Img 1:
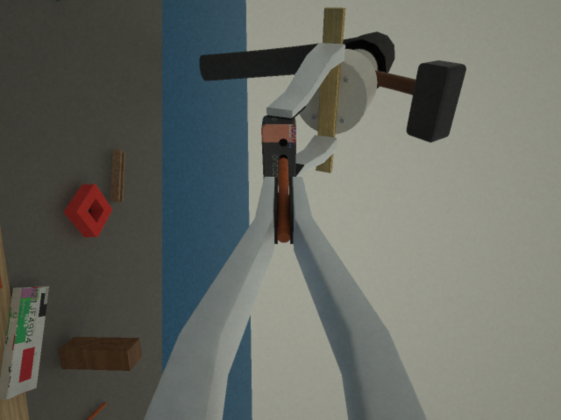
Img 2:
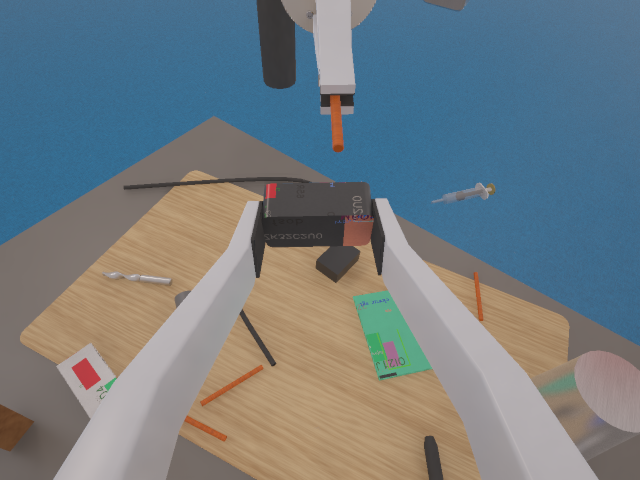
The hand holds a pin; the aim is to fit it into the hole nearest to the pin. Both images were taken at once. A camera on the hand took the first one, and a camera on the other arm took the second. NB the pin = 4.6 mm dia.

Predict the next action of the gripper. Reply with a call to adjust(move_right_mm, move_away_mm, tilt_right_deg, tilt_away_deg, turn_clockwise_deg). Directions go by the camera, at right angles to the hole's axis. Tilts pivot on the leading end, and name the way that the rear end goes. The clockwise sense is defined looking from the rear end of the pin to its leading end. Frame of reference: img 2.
adjust(0.0, 0.0, 0, 0, 0)
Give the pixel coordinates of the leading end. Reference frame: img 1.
x=283, y=161
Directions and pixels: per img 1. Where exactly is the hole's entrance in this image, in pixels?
x=283, y=142
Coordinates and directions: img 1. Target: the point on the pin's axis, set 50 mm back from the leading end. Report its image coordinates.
x=283, y=220
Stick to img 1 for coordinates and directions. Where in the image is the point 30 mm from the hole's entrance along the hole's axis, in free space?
x=283, y=167
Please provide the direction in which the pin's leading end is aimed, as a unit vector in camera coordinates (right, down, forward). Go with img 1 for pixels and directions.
[0.00, -0.56, 0.83]
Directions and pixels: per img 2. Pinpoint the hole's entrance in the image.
x=341, y=193
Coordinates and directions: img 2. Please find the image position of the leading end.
x=338, y=148
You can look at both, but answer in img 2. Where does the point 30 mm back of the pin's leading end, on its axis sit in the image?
x=335, y=102
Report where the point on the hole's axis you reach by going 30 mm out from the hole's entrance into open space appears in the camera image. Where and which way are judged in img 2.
x=337, y=139
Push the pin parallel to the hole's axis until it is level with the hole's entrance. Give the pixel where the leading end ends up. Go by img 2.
x=341, y=193
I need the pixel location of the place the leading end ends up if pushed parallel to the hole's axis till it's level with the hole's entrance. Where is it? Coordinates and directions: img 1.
x=283, y=142
